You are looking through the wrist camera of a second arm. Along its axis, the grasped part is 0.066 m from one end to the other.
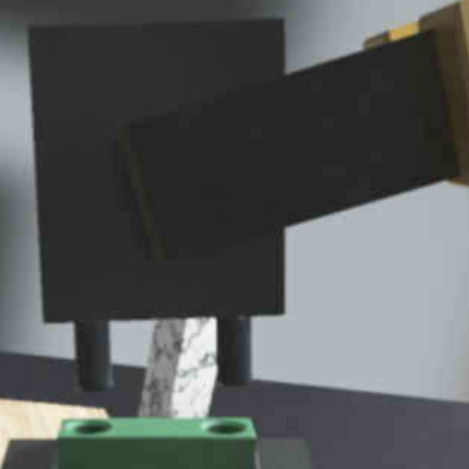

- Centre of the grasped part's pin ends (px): [164, 386]
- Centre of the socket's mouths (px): [156, 426]
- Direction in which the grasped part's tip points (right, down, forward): [0.03, 0.98, 0.18]
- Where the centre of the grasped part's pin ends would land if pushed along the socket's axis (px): [164, 434]

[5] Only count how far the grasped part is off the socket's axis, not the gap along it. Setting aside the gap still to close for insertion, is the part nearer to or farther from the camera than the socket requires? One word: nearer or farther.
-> nearer

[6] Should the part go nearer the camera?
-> No

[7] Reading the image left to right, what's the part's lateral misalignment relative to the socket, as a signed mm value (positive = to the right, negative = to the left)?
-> +1.7 mm

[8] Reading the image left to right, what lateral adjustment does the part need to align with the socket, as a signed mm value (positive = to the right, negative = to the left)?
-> -1.7 mm

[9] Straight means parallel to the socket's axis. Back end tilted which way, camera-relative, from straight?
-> Away from the camera.

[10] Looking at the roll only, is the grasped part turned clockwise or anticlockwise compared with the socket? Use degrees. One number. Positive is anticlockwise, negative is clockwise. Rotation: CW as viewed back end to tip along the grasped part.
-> 3

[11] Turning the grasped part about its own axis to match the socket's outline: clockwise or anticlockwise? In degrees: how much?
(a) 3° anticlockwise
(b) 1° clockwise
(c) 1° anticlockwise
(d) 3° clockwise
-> d

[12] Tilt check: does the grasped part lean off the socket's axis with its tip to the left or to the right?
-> Right

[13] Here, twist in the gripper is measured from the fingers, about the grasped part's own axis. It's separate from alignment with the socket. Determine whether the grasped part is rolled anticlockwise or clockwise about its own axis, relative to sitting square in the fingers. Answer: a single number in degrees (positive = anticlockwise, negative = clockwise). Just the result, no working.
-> 3
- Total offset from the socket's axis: 5.0 mm
